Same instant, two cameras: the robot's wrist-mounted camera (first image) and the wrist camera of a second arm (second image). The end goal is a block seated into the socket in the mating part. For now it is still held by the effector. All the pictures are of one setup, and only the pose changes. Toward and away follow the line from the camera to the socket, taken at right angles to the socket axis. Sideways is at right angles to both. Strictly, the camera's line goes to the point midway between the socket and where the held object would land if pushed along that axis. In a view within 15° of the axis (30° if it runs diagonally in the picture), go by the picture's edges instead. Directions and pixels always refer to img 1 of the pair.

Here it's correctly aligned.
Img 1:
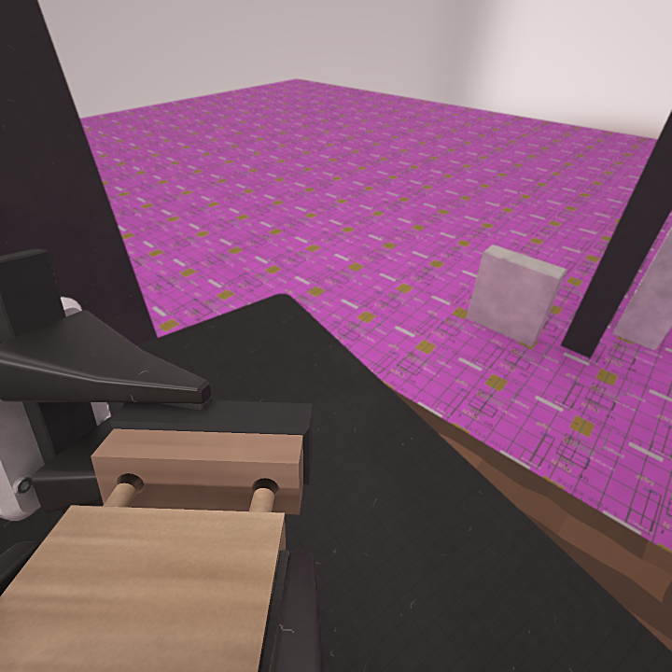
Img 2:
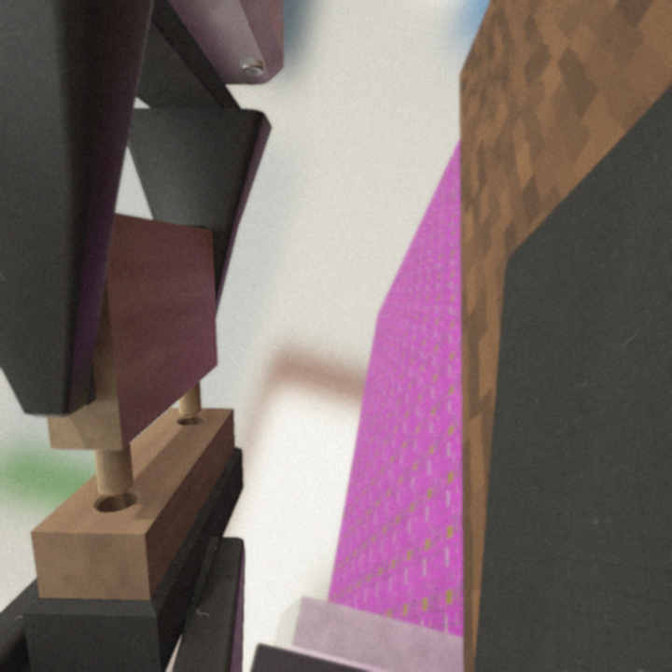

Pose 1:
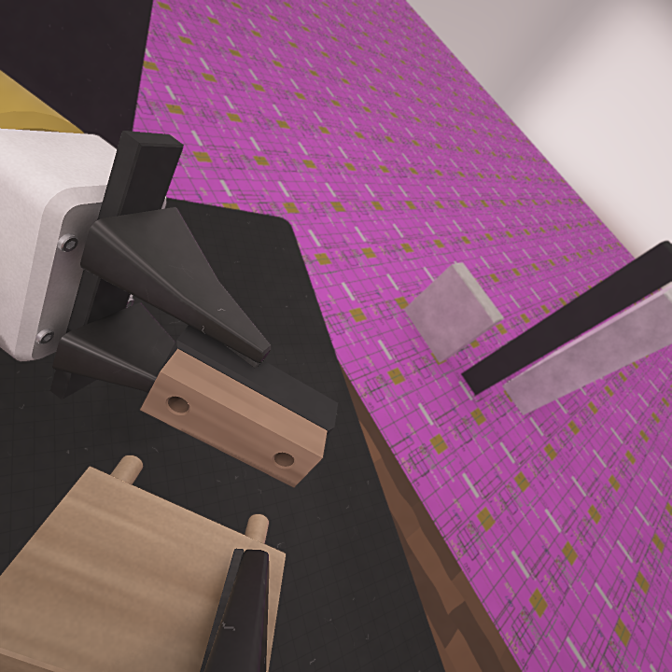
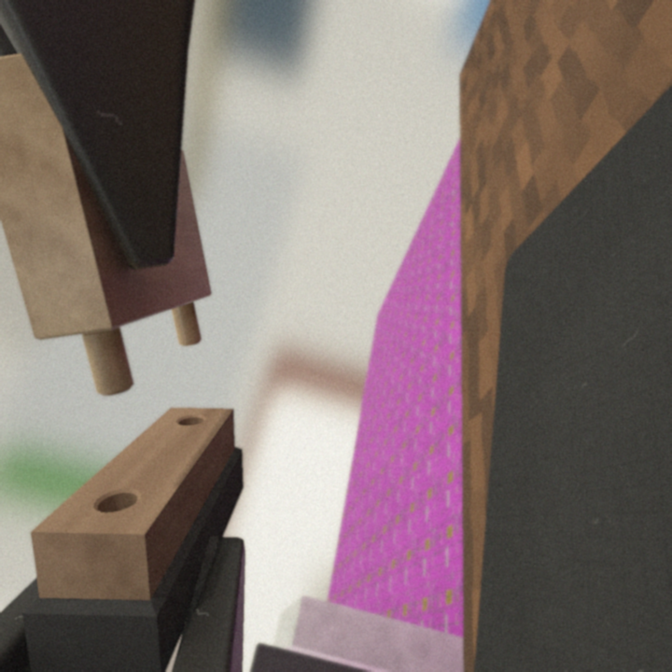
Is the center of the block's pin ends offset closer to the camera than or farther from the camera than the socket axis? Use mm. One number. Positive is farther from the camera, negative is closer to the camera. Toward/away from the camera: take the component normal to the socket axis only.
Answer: 1.7
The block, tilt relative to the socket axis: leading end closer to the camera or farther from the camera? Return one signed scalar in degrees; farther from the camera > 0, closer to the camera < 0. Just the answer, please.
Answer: 9
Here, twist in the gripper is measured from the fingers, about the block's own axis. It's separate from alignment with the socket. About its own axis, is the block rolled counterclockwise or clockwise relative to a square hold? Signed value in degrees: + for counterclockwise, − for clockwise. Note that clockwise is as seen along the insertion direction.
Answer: -31
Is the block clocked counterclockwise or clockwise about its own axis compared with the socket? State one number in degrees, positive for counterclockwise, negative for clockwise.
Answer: 1
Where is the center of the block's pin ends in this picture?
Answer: [198, 491]
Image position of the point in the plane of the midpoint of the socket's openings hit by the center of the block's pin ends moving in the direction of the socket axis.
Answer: [223, 435]
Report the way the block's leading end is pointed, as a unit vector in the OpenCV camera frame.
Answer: [0.02, -0.41, 0.91]
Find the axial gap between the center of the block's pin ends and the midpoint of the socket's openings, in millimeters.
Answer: 18.4 mm

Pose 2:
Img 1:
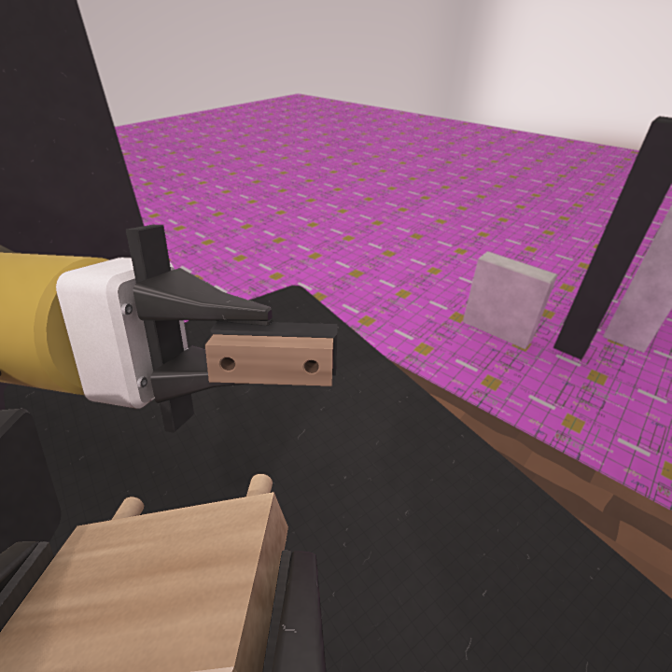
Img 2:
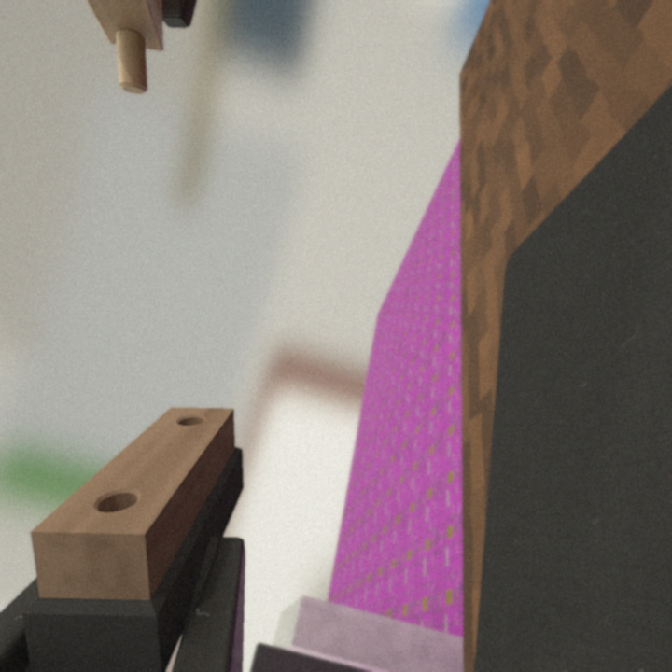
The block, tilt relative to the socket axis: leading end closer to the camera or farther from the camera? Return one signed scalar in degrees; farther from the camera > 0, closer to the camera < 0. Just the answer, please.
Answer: -2
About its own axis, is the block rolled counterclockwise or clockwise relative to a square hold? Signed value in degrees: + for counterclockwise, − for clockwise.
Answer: 16
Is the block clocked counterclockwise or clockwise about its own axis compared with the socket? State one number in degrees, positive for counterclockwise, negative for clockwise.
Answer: 16
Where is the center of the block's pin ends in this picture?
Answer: [197, 491]
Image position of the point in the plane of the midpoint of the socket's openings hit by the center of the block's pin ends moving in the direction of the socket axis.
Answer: [254, 364]
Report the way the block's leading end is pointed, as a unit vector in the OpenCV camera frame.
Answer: [0.03, -0.40, 0.91]
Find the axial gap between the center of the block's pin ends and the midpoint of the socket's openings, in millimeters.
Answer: 67.7 mm

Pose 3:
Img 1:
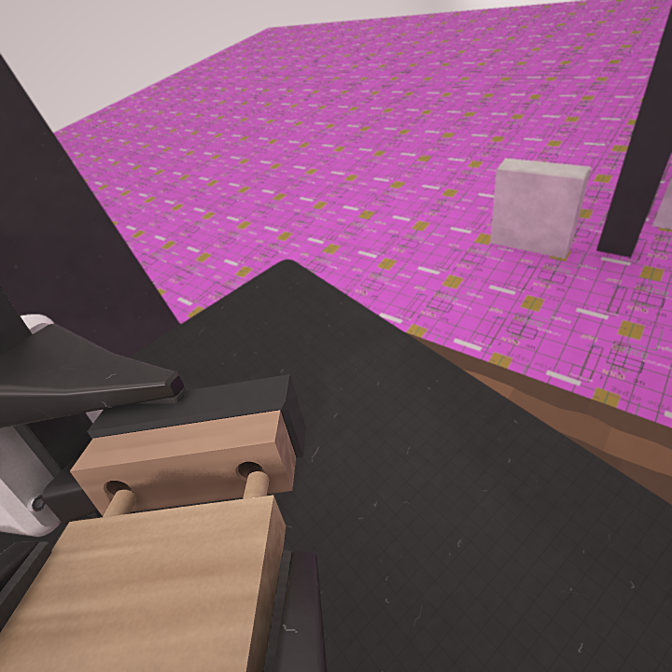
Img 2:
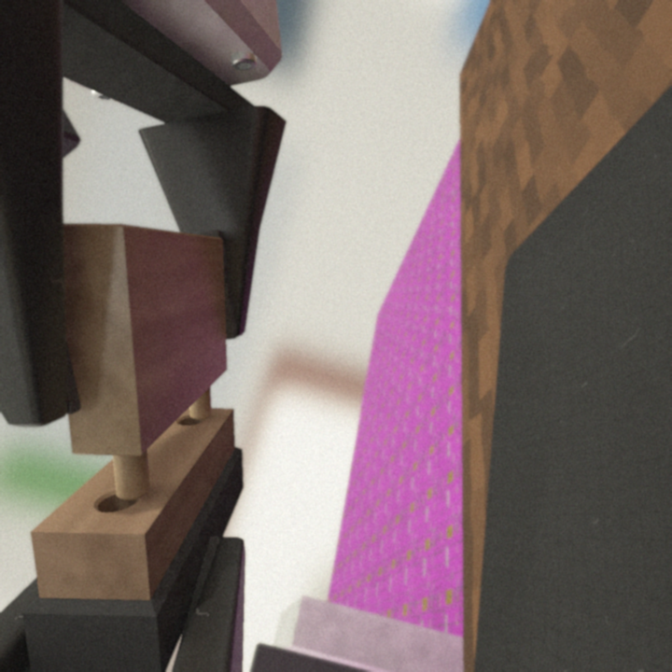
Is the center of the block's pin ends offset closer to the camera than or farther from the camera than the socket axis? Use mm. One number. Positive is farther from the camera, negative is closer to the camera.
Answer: 0.6
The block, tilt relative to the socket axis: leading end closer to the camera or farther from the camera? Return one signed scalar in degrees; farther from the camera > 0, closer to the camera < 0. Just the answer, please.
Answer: 0
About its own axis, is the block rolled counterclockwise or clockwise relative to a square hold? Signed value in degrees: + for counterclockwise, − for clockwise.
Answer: 12
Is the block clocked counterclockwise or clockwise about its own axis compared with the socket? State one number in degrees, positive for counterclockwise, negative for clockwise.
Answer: 0
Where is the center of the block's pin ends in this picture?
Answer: [192, 486]
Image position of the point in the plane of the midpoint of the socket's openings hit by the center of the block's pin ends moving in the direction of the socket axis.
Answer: [192, 485]
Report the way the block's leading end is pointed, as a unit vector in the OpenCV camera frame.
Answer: [0.00, -0.50, 0.87]
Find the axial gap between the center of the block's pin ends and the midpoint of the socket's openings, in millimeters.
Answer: 0.1 mm

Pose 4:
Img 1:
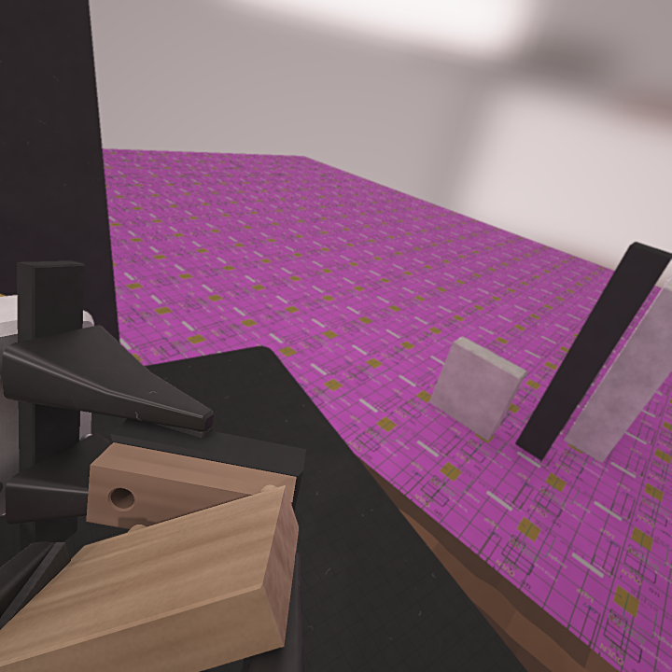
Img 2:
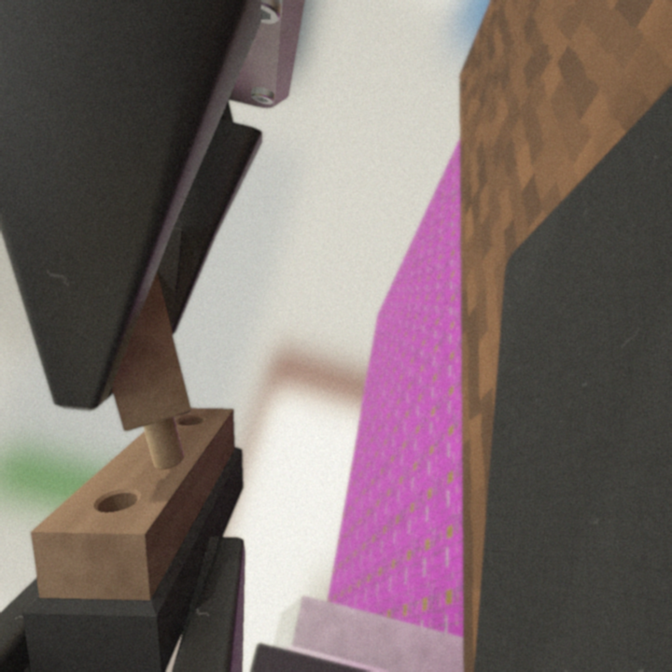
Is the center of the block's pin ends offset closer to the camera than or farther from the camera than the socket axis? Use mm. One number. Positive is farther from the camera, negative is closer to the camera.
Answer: -2.9
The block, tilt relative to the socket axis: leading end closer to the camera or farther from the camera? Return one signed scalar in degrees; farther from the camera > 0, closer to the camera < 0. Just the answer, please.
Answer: 10
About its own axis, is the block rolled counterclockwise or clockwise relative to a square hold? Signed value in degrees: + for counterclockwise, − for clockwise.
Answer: 19
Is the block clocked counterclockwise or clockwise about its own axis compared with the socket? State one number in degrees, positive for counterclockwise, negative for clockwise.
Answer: 29
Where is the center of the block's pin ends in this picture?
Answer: [205, 513]
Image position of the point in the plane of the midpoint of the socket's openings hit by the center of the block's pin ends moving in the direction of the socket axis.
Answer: [207, 508]
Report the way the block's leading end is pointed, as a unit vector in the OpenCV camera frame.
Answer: [-0.02, -0.08, 1.00]
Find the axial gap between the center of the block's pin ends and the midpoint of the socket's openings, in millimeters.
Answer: 1.7 mm

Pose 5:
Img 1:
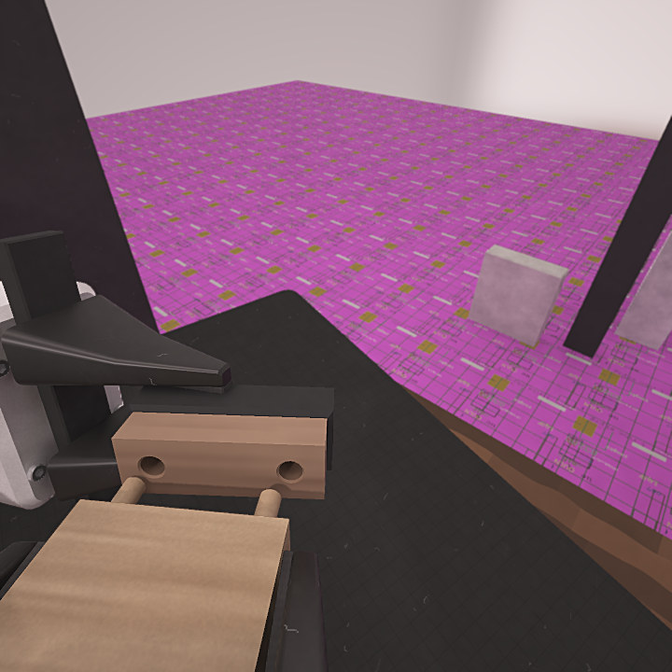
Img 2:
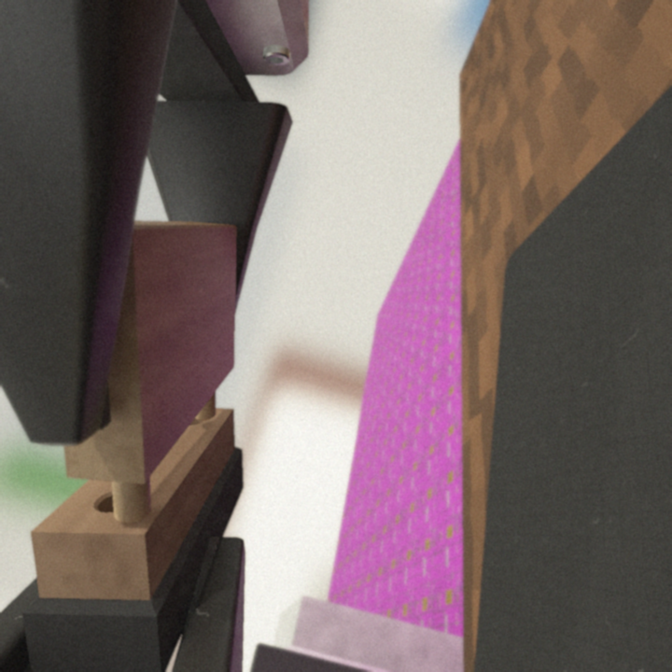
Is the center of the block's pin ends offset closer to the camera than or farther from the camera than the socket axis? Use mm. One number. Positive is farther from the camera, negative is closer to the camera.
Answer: 5.8
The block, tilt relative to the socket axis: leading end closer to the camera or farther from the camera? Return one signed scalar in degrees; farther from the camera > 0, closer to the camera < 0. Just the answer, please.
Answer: -5
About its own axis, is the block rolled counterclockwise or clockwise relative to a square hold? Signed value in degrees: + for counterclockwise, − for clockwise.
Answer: 0
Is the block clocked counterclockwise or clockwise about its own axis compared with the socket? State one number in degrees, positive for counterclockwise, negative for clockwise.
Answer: 0
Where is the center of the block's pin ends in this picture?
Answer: [203, 488]
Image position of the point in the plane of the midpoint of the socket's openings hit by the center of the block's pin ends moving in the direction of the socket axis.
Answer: [205, 484]
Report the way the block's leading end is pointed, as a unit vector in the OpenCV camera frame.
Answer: [0.09, -0.46, 0.88]
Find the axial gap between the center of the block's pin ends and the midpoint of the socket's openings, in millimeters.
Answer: 1.4 mm
